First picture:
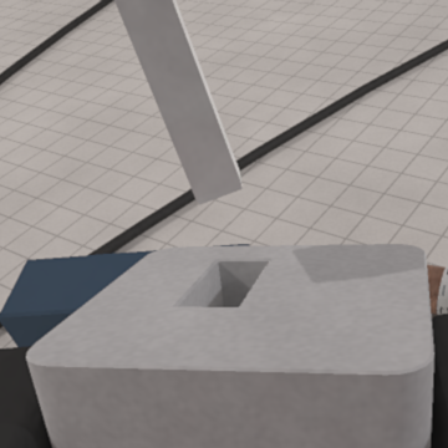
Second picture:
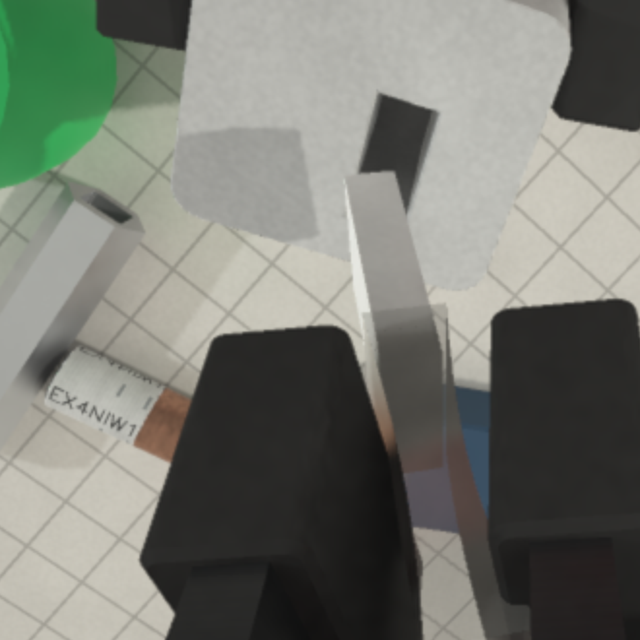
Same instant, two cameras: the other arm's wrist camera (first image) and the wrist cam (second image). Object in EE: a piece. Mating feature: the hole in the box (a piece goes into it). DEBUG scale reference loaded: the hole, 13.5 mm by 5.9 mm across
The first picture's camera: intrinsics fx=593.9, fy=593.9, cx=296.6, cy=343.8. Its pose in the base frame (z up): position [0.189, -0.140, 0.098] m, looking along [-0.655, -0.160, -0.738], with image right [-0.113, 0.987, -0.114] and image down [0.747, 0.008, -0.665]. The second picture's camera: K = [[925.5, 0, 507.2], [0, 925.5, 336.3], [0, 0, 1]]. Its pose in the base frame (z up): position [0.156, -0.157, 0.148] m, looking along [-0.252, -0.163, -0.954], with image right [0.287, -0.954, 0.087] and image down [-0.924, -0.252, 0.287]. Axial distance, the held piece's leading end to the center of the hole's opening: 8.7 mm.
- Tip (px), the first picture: (222, 189)
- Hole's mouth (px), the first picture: (226, 280)
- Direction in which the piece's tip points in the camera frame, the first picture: [0.33, 0.87, 0.37]
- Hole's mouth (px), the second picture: (390, 166)
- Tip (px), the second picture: (372, 227)
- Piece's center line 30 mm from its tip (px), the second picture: (430, 494)
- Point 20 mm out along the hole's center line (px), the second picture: (357, 288)
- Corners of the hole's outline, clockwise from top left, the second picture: (377, 93), (439, 113), (402, 233), (345, 216)
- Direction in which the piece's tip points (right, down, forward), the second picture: [-0.23, -0.66, 0.71]
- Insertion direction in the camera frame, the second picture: [0.03, -0.62, 0.79]
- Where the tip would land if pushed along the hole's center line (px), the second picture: (385, 180)
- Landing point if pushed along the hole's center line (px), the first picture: (232, 274)

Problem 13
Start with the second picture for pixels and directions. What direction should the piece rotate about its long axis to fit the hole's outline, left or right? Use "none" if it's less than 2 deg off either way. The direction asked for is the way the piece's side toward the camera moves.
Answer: Right

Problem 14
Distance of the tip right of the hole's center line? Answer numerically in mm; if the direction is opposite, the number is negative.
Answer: -0.2

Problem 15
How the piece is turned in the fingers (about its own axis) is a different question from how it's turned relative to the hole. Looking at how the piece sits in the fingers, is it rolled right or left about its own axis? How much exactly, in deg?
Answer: Right, 9.6 deg

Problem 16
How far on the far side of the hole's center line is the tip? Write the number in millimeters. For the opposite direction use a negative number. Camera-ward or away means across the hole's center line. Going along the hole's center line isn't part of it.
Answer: 1.6

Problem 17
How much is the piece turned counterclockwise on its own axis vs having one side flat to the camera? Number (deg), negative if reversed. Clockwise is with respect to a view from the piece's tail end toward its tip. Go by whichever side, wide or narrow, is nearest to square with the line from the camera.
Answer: -7.1

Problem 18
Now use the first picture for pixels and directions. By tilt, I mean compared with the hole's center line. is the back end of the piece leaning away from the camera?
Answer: yes
